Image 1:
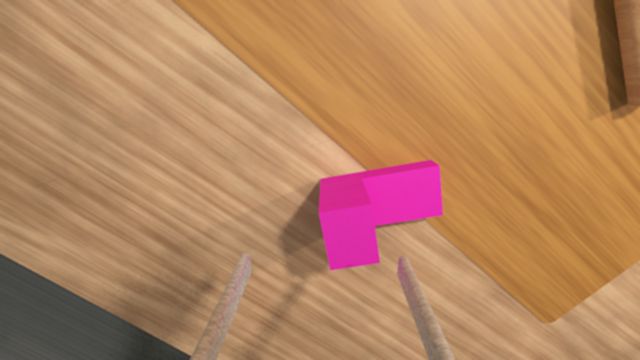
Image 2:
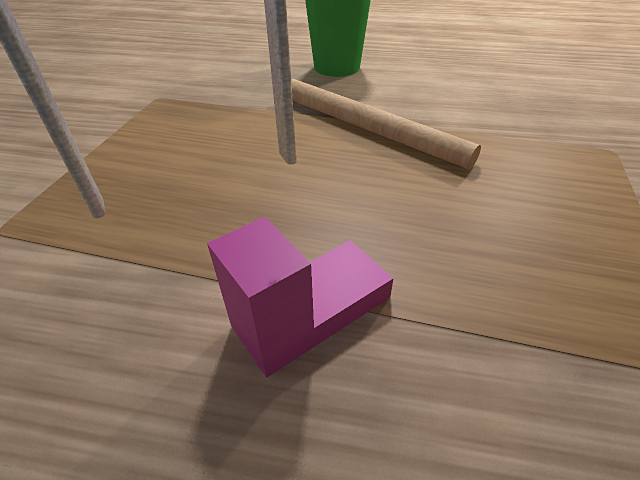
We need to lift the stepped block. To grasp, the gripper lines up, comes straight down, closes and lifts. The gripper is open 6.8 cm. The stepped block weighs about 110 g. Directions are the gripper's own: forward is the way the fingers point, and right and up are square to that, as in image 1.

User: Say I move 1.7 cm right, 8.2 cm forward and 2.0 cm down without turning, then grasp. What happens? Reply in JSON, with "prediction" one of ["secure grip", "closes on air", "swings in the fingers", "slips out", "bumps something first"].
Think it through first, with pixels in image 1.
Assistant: Open fingertips: [301, 225] and [393, 226]
Their height above the table: 2.5 cm
Way in: clear.
The fingers overlap it by 4.2 cm from their tips.
Width at the pads: 3.2 cm
Once gripped, the pads press on it about 10° from head-on.
Weight: about 110 g
Center of mass: [365, 207], 1.9 cm horizontally from the middle of where it's gripped
The pads can hold that.
Answer: {"prediction": "secure grip"}

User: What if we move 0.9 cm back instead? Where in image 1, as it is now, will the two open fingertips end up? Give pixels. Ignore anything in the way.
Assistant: [245, 276] and [402, 278]

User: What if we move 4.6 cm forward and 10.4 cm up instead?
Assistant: [258, 34] and [394, 34]
